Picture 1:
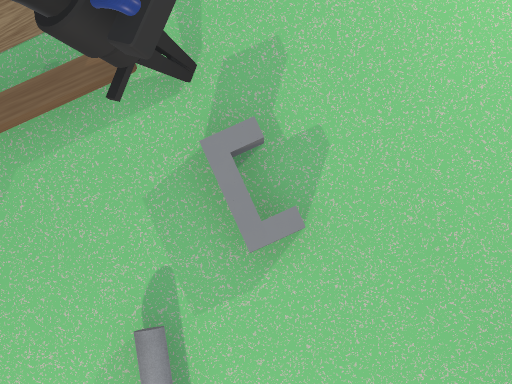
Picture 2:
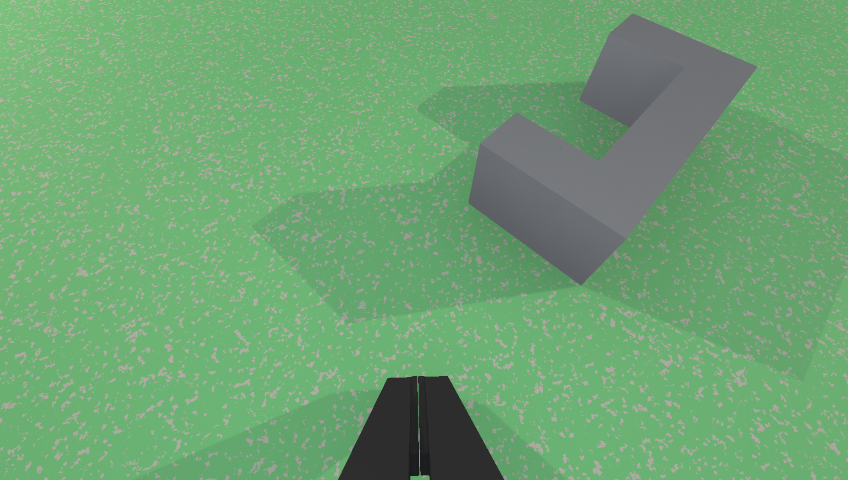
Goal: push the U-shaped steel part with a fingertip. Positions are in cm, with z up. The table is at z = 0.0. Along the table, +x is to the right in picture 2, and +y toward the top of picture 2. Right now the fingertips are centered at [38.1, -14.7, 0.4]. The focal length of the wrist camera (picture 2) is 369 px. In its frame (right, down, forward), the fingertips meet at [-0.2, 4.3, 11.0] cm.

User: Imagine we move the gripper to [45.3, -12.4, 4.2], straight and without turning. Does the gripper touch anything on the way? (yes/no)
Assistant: no

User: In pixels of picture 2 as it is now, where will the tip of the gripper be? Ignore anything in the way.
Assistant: [713, 259]
